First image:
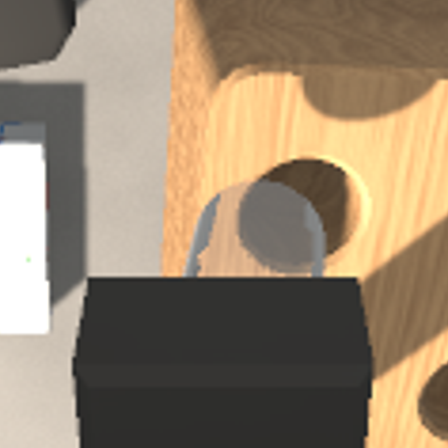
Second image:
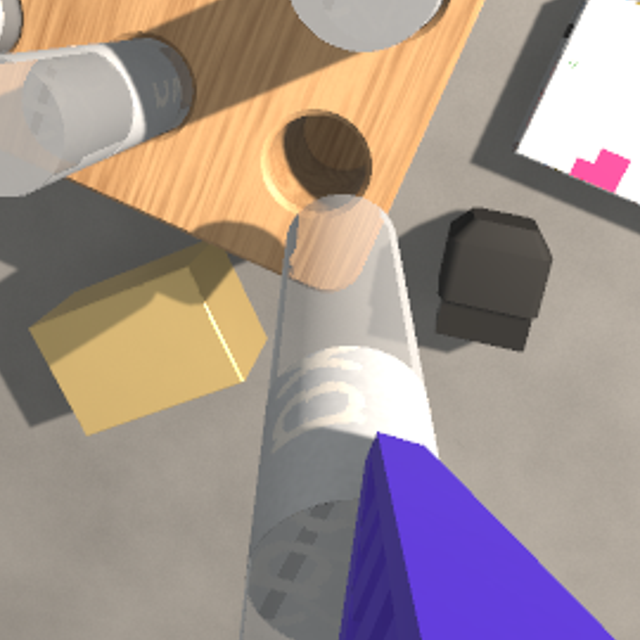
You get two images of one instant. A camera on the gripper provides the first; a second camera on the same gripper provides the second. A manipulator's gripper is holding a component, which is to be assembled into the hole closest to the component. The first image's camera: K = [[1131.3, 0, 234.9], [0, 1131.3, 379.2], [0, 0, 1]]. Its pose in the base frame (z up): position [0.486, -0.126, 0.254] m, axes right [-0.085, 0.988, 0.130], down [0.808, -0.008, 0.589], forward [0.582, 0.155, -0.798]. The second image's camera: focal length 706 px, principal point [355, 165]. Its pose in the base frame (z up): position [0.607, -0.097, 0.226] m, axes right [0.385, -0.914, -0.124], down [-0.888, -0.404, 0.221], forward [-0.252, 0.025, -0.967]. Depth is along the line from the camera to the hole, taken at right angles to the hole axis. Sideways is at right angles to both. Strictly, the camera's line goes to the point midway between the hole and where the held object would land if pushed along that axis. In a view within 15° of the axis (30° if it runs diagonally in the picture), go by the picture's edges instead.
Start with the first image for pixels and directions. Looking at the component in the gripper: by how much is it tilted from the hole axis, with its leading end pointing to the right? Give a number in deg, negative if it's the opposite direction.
+9
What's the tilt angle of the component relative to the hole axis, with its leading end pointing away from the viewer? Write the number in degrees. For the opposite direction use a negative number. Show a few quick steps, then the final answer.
Leading end at [259, 239]
10 mm back along its center line: [255, 268]
If it were straight, that would be at [270, 275]
The difference has a component of 10.0 px toward the viewer
At about 6.23 px/mm, that's 10.0 / 6.23 = 1.6 mm
Its rear end leans asin(1.6 / 10) = 9° that way, so its leading end points away from the viewer
Final answer: +9
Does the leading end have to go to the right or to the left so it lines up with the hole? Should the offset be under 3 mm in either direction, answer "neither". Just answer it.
right
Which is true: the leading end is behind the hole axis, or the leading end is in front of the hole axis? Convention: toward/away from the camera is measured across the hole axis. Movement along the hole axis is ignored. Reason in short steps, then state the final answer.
The first image: leading end at [259, 239], hole at [303, 216]
The second image: leading end at [341, 242], hole at [316, 165]
Let g be the gap along the axis, d the offset away from the first image's camera, and s the offset to the right in the first image
s ≈ -7.5 mm
In the first image it looks 0.7 mm out along the axis: 0.5 g + 0.86 d + 0.03 s = 0.7
In the second image it looks 7.4 mm out along the axis: 0.28 g - 0.75 d + 0.6 s = 7.4
Solving: g = 17.7 mm, d = -9.2 mm
Final answer: in front
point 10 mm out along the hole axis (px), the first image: [315, 247]
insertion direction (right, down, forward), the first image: [-0.13, -0.59, 0.80]
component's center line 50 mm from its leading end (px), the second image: [349, 470]
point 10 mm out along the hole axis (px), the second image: [306, 177]
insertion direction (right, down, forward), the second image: [0.12, -0.22, 0.97]
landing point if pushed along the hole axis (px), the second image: [354, 212]
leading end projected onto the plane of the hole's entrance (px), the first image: [242, 184]
